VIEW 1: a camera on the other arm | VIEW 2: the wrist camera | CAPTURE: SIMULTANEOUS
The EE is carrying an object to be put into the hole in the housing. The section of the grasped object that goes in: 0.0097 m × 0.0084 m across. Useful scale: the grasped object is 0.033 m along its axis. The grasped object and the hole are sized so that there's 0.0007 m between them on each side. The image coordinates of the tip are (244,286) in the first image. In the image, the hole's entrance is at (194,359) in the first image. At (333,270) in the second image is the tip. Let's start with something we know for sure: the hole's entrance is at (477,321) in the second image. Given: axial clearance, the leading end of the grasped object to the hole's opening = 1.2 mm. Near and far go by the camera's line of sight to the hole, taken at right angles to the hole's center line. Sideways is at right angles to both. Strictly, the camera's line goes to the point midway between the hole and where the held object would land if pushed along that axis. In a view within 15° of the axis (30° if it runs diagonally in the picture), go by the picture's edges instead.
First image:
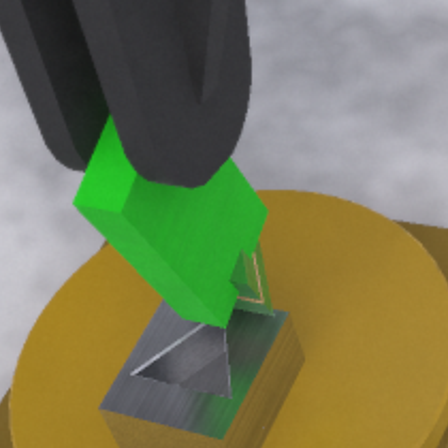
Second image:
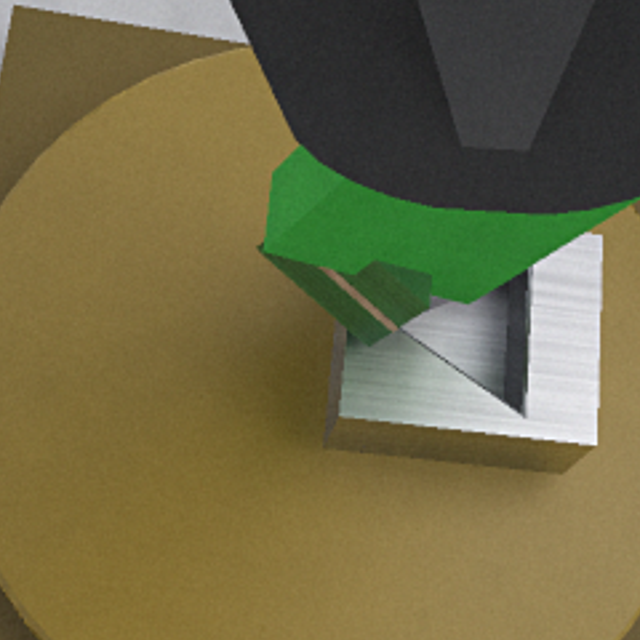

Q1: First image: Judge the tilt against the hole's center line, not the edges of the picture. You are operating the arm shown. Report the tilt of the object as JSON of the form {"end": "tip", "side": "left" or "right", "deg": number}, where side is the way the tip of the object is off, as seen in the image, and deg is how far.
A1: {"end": "tip", "side": "right", "deg": 11}
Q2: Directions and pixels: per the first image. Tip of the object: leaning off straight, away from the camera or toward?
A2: Away
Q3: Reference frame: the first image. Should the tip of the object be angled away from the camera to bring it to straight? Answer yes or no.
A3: no
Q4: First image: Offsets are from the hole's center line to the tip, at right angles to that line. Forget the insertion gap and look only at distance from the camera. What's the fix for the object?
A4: Move it toward the camera.
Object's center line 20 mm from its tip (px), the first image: (176,204)
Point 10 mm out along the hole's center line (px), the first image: (168,300)
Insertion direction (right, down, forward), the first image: [0.26, 0.69, 0.68]
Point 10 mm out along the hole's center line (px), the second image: (512,268)
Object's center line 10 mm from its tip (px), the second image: (402,217)
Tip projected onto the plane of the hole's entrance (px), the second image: (331,276)
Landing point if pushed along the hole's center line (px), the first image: (247,293)
